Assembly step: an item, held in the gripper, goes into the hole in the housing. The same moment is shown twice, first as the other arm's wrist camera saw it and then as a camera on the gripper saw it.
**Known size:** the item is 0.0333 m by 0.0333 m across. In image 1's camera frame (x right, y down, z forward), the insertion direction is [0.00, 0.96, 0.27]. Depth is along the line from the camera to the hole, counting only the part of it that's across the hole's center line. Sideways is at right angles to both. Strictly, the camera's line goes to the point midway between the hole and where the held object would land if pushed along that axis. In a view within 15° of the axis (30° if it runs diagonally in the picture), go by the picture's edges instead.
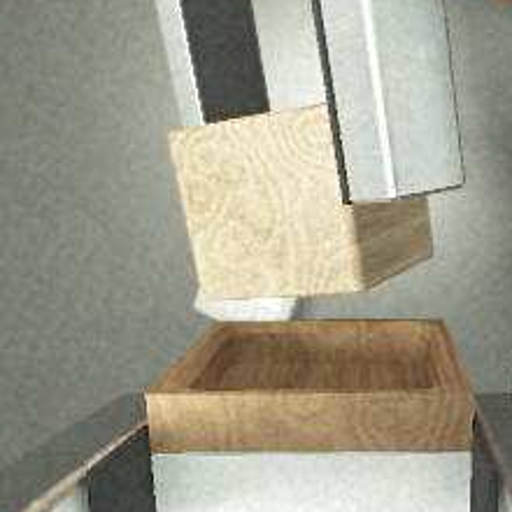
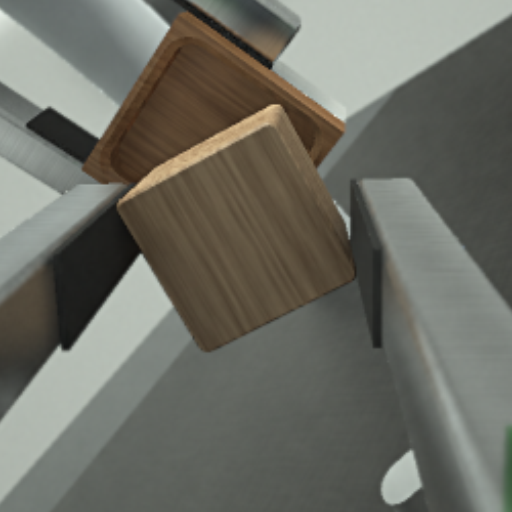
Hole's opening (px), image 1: [322, 349]
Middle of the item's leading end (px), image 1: [324, 277]
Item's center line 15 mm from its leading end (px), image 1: [311, 197]
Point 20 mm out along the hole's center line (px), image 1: [319, 234]
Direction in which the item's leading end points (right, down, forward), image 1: [0.14, 0.95, 0.27]
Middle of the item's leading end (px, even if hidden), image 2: [249, 199]
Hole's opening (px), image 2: [208, 151]
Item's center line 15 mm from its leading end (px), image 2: [244, 218]
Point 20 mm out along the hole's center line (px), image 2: [186, 179]
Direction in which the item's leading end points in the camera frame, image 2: [0.02, -0.17, 0.98]
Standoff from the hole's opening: 10 mm
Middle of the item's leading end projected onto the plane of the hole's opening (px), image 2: [256, 184]
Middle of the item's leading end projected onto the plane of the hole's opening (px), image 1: [326, 330]
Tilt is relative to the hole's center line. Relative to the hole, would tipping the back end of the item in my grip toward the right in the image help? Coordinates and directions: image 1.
Yes
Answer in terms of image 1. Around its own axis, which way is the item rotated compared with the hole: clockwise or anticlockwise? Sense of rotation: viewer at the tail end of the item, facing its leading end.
Clockwise
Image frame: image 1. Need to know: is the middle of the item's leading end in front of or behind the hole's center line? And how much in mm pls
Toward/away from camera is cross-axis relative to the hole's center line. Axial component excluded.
14 mm behind
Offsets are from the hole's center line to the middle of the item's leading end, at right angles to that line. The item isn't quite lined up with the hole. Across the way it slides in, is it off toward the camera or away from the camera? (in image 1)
away
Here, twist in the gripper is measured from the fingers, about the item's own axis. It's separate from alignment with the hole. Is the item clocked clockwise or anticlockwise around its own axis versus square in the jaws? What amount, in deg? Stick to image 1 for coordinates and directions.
27° anticlockwise
